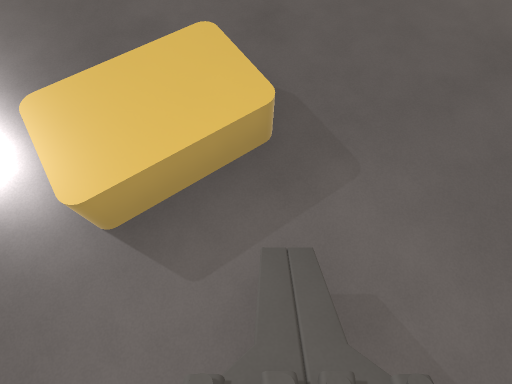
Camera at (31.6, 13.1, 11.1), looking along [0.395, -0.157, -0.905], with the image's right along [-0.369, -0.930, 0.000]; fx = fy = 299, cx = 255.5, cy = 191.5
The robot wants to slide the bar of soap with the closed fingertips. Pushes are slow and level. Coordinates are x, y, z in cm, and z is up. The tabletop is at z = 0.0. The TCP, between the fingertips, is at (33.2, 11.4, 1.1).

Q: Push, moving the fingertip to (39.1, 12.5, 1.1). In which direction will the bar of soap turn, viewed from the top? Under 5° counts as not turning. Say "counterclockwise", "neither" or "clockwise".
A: counterclockwise

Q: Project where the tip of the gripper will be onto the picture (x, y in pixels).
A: (201, 133)

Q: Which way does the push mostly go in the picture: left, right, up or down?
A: up

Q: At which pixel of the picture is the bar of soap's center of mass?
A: (158, 119)

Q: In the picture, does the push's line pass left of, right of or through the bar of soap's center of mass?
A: Right of it
